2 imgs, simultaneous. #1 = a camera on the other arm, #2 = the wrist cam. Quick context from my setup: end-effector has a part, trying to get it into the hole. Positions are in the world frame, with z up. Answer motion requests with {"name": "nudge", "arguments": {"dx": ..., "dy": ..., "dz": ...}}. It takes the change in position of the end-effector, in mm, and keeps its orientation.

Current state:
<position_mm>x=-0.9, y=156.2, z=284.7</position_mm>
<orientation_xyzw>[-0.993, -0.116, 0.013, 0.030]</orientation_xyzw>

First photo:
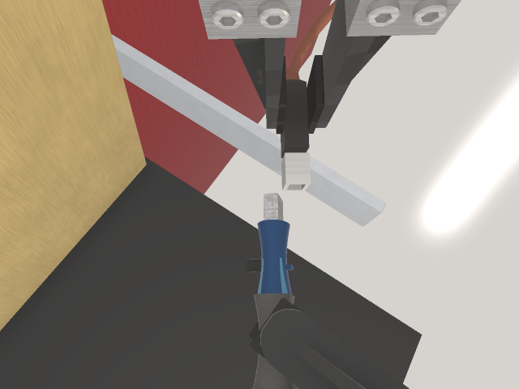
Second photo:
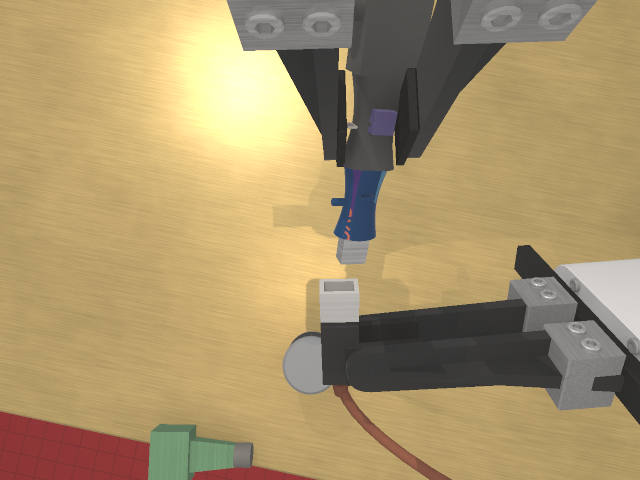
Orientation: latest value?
[-0.993, -0.116, 0.013, 0.030]

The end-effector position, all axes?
x=-0.9, y=156.2, z=284.7

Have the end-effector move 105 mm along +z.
{"name": "nudge", "arguments": {"dx": 0.0, "dy": 0.0, "dz": 105.0}}
